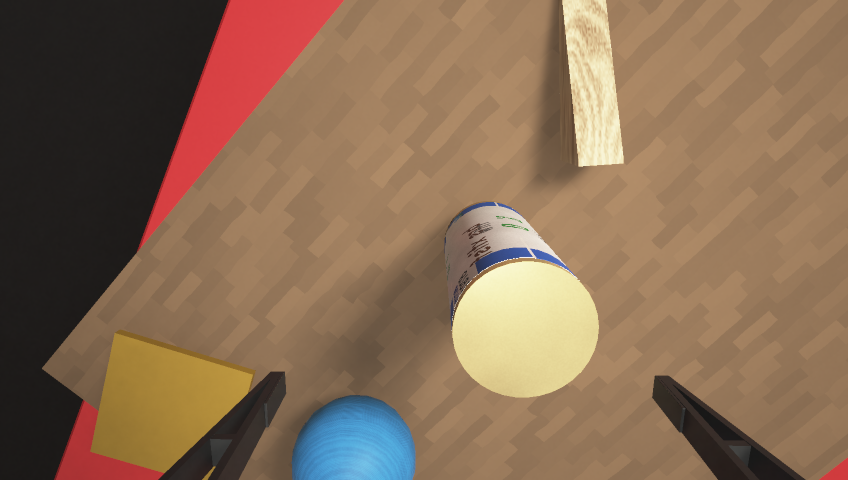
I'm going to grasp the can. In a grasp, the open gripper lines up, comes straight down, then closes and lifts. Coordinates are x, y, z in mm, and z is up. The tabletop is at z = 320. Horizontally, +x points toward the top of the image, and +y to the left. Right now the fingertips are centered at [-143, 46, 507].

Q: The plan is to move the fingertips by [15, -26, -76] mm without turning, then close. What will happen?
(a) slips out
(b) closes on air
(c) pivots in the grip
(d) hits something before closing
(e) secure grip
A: a

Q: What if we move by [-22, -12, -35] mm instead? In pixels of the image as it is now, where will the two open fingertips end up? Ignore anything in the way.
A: [354, 391] and [641, 395]

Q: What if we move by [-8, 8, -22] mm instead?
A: [279, 371] and [594, 375]

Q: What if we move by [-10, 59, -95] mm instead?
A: [213, 296] and [429, 298]
